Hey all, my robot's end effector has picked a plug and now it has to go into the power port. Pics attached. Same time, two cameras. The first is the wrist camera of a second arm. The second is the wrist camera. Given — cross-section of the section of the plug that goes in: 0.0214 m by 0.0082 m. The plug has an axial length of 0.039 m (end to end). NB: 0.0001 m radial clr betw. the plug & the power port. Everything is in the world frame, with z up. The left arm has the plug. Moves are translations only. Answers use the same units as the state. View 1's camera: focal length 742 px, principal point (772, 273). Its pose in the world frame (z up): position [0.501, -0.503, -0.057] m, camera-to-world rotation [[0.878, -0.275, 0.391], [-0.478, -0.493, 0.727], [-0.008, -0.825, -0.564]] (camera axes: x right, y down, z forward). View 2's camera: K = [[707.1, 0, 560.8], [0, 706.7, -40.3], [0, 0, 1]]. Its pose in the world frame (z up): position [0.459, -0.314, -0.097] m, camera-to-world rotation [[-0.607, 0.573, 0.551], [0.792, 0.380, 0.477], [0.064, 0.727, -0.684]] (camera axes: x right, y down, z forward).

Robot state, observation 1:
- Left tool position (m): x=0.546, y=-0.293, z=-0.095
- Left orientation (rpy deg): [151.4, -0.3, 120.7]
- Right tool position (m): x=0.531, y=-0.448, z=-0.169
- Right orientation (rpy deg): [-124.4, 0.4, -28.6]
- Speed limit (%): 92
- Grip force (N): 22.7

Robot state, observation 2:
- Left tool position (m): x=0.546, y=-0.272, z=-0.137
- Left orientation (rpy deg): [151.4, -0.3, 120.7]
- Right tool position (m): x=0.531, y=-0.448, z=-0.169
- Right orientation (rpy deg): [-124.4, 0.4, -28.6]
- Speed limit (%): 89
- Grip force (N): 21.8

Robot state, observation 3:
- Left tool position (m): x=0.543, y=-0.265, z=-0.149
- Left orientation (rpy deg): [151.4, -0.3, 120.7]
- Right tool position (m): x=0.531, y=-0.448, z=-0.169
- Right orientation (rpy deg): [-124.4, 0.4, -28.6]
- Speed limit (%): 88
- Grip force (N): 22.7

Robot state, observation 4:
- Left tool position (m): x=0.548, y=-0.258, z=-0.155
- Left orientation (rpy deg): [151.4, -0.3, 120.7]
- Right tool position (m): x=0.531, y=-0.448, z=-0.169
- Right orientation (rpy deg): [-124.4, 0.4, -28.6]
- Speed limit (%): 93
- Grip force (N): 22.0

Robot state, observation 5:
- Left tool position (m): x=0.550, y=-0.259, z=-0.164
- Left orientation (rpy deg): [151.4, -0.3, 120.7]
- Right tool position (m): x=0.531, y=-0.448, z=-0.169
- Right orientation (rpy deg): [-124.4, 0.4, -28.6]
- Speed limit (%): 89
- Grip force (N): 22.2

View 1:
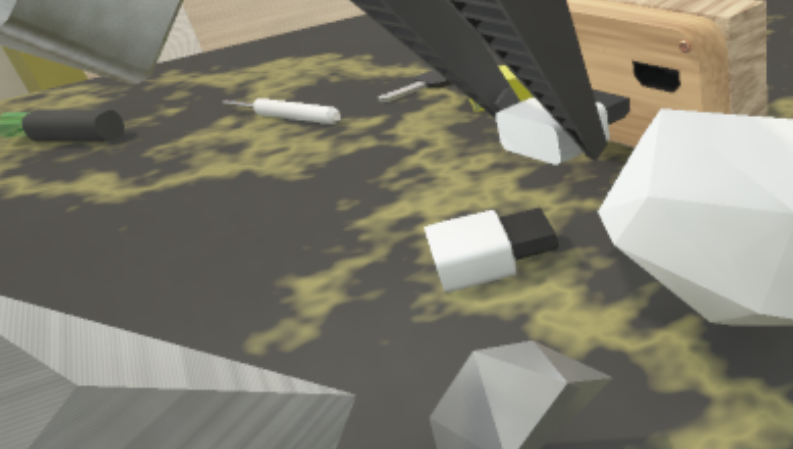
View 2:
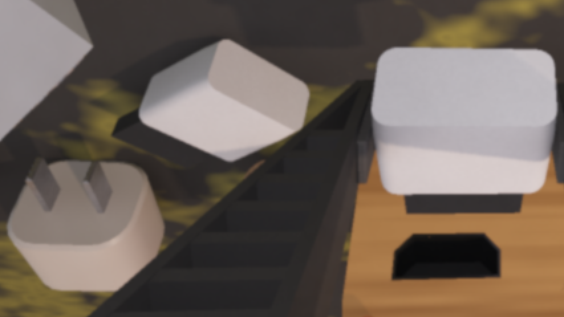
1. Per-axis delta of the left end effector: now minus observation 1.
x=0.004, y=0.034, z=-0.069
